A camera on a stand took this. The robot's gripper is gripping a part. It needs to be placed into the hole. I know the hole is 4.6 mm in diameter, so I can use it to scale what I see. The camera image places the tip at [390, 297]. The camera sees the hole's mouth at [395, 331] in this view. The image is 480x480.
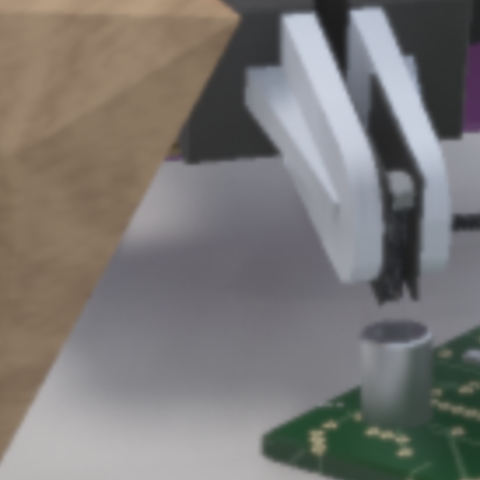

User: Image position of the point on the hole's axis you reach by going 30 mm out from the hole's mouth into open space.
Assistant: [390, 101]
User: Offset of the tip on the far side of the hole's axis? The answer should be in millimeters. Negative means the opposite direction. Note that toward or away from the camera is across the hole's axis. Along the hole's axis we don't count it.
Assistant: 1.1
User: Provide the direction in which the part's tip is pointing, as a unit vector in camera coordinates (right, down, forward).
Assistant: [-0.11, 0.86, 0.50]
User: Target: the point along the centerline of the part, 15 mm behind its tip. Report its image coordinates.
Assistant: [396, 195]
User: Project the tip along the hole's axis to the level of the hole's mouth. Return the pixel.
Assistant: [391, 328]
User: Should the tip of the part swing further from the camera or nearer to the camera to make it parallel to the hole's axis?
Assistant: nearer
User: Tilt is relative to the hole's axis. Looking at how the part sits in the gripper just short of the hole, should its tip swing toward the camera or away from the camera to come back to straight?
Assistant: Its tip should swing 14° toward the camera.
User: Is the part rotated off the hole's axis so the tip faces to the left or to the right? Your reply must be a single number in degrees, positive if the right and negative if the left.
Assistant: -4
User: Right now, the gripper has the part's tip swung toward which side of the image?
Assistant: Left
